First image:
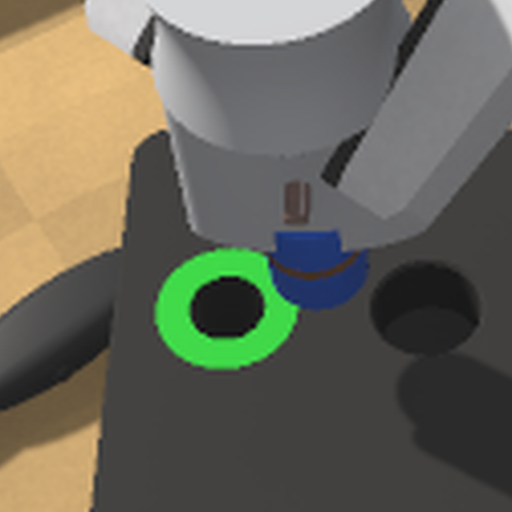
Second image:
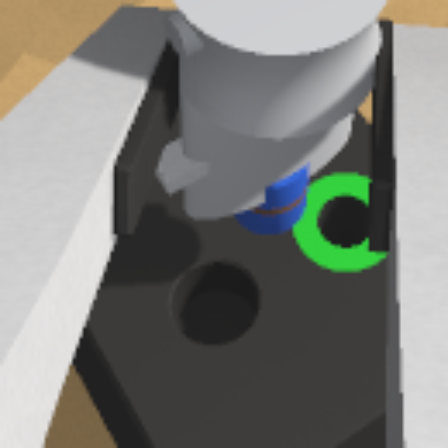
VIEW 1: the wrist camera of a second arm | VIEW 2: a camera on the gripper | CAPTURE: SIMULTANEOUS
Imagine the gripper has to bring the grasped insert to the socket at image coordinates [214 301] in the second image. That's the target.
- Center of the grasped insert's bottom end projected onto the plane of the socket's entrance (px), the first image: (327, 332)
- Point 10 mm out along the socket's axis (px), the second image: (210, 258)
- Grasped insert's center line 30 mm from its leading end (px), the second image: (276, 40)
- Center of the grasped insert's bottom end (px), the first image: (320, 271)
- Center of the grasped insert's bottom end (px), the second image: (268, 201)
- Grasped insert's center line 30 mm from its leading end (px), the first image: (282, 43)

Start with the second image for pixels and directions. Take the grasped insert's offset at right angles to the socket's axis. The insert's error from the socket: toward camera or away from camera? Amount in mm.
Away from camera, 6.4 mm.

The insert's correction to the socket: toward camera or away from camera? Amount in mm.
Toward camera, 6.4 mm.

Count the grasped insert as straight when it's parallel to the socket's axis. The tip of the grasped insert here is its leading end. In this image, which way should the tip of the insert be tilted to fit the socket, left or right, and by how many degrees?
Right, 2 degrees
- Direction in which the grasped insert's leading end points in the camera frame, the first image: [0.03, 0.62, 0.79]
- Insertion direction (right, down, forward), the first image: [0.01, 0.60, 0.80]

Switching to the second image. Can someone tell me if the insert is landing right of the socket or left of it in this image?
It's landing right of it.
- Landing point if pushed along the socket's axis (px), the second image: (268, 243)
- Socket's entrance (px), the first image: (427, 307)
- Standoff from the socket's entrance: 9.6 mm

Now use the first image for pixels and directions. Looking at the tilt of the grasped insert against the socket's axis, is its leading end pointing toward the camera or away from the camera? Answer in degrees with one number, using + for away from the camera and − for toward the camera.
-1
